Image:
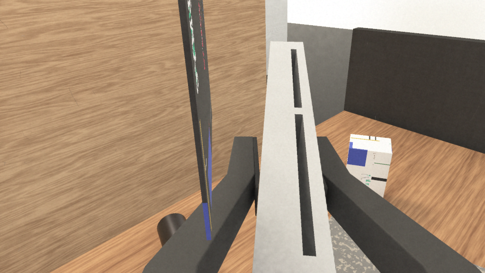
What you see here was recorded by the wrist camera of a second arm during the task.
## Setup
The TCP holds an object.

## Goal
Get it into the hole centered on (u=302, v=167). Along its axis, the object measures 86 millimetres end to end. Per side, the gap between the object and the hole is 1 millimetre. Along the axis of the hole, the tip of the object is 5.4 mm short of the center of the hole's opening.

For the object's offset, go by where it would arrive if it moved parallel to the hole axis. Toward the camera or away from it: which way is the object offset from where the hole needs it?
Toward
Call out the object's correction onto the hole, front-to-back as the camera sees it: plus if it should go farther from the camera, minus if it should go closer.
+4.0 mm
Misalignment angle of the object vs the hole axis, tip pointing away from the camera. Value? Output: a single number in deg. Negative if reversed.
-6
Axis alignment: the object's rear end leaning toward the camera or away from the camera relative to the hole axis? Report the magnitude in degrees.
6° away
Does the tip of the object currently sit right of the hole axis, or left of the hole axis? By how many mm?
26.0 mm left
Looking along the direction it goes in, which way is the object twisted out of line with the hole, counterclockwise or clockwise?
It's twisted 10° counterclockwise out of line.
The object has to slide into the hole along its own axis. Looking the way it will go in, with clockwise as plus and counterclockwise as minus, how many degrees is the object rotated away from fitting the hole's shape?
-10°
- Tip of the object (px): (210, 160)
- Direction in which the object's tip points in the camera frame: [0.02, 0.85, 0.53]
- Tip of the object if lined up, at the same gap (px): (304, 153)
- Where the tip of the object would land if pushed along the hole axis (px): (211, 175)
